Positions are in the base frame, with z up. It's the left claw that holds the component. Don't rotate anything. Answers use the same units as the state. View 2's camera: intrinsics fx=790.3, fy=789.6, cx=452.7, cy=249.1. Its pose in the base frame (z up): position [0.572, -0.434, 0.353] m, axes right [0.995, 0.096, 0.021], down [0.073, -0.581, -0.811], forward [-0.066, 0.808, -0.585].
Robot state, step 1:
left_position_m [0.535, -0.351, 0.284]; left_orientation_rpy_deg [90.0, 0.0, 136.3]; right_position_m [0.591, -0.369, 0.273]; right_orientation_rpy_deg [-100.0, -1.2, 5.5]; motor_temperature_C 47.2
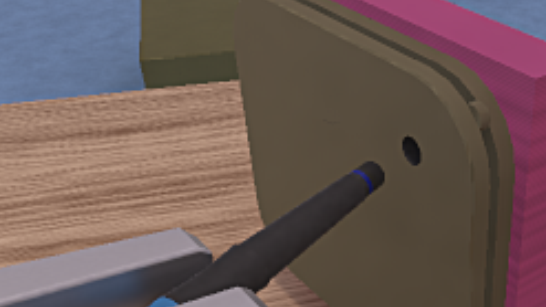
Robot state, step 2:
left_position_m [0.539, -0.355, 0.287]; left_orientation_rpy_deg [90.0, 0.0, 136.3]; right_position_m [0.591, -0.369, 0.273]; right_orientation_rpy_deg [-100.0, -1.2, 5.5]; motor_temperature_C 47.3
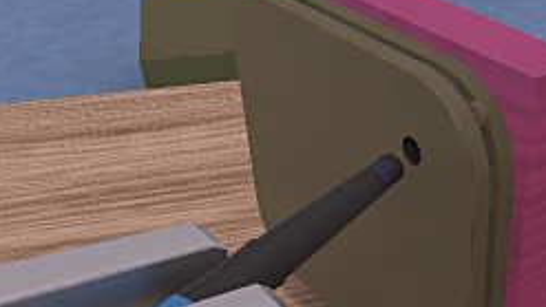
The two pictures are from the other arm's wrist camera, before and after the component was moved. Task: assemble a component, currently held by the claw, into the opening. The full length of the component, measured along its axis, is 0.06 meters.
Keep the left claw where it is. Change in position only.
[0.000, 0.000, 0.000]
